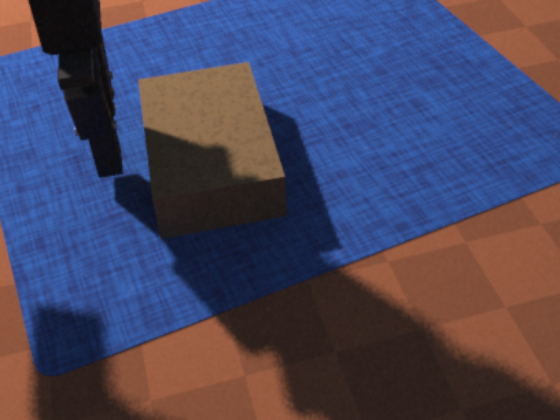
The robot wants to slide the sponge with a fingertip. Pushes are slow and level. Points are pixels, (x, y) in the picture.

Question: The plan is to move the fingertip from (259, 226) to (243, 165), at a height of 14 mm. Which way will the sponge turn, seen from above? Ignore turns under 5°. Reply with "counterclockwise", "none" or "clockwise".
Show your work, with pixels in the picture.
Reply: In the picture, it goes mostly up.
The center of mass is at (208, 143).
The push's line passes right of the center of mass.
Pushing up, right of the center of mass, turns it counterclockwise.
Answer: counterclockwise
